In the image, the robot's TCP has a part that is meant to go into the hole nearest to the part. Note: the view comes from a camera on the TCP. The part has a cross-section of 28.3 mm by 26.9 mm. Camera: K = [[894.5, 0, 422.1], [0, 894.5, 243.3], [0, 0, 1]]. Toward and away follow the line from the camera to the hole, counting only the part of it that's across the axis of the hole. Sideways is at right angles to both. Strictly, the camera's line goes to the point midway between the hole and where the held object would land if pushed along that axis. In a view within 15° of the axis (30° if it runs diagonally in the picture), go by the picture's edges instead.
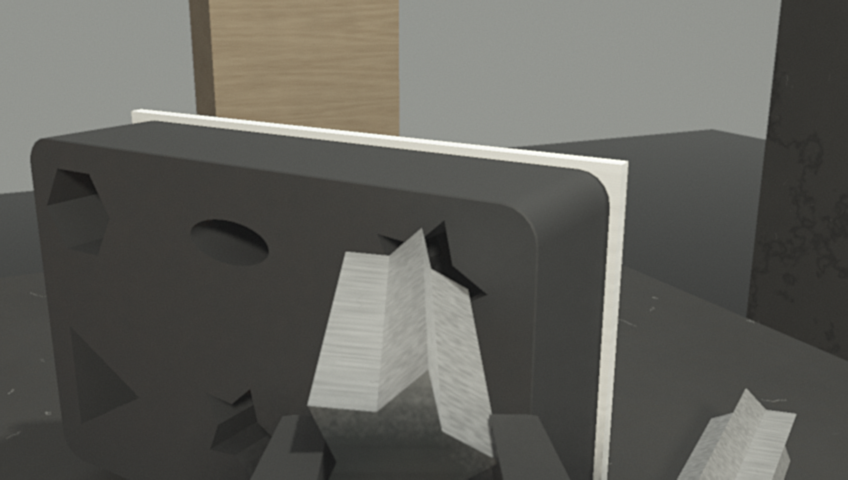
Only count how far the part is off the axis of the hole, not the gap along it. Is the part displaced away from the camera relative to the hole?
No
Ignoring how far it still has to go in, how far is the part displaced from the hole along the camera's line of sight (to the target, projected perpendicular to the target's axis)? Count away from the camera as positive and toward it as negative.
-1 mm
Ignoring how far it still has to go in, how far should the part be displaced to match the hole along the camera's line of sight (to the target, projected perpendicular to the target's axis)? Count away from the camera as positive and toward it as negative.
+1 mm
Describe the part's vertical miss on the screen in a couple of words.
Too far up
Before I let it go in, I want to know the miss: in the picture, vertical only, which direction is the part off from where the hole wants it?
Up
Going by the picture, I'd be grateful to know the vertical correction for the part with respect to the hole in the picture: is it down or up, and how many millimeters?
Down, 1 mm
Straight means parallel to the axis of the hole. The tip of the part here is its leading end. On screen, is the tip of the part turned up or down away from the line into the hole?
up
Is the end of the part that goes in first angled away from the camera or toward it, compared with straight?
away
